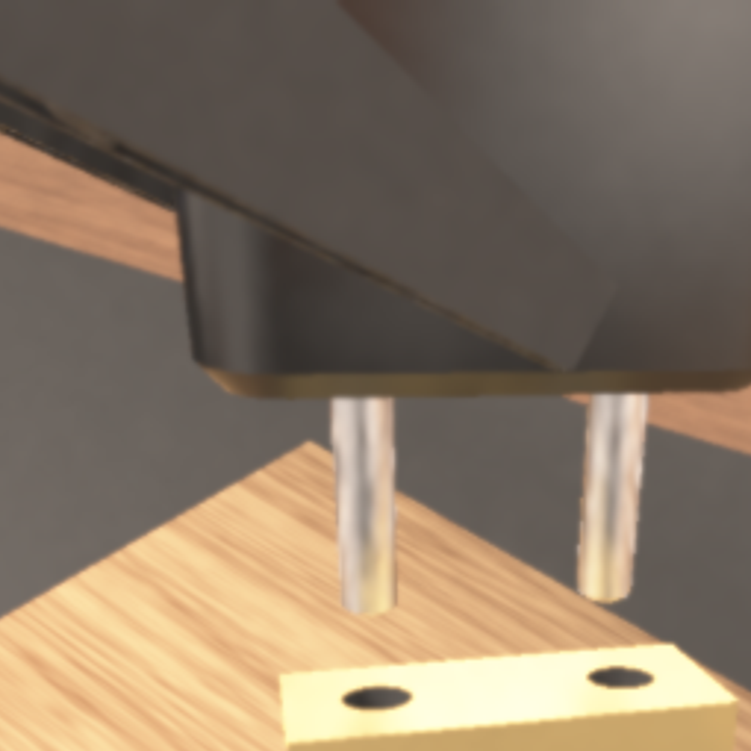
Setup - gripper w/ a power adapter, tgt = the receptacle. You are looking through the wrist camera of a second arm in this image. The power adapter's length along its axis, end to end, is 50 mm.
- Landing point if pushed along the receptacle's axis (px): [490, 661]

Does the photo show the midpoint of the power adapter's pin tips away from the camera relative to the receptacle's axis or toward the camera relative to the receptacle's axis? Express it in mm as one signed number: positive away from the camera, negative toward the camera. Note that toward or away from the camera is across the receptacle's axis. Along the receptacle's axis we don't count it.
6.1

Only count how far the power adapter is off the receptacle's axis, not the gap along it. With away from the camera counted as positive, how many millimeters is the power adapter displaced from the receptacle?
6.1 mm

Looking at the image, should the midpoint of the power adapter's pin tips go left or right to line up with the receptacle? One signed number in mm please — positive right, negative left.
0.9

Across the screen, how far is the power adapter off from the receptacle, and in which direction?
0.9 mm to the left

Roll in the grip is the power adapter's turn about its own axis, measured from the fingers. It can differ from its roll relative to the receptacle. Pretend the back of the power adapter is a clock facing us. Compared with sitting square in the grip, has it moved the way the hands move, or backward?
It has moved the way the hands move, 3°.

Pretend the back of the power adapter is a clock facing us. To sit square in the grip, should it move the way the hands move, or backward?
It should move backward, 3°.

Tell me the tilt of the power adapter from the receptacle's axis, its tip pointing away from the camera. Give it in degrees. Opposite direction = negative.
6

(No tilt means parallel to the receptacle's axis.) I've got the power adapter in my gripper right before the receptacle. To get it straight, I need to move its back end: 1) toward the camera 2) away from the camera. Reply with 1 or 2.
2
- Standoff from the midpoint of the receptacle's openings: 5.1 mm
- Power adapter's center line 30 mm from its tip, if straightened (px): [484, 175]

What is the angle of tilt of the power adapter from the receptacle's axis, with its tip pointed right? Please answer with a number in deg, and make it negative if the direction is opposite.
-2

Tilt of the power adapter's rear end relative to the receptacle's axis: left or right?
Right
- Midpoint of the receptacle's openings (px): [502, 687]
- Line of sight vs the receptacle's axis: 69 degrees
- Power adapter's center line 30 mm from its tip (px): [498, 173]

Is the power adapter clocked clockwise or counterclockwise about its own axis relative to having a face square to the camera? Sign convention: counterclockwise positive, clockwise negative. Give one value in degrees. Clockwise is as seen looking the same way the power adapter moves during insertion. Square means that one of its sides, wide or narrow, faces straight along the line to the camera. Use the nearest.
13
